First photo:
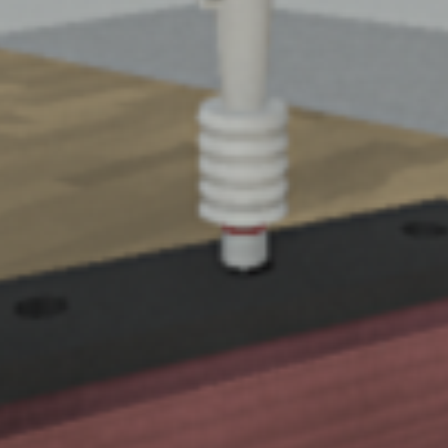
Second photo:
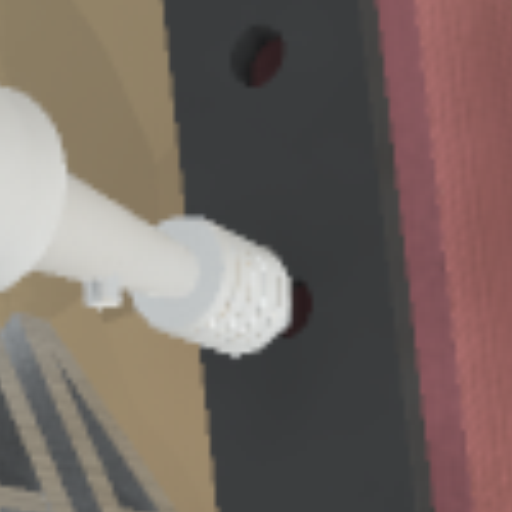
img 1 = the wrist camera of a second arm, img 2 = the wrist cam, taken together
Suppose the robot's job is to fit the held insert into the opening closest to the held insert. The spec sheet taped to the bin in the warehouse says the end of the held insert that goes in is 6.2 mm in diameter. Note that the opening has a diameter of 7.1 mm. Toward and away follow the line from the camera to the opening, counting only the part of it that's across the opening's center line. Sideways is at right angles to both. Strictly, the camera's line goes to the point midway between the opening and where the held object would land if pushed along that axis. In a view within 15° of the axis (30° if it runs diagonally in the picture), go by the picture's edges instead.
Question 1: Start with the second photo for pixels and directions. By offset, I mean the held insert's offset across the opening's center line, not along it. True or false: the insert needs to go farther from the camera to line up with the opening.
False

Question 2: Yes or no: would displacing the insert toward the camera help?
Yes

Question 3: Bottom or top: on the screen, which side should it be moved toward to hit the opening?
top

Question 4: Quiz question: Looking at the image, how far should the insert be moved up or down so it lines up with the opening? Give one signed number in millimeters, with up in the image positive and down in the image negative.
+1.0 mm

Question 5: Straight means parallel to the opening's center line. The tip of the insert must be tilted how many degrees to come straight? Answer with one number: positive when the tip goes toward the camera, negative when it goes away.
+3°
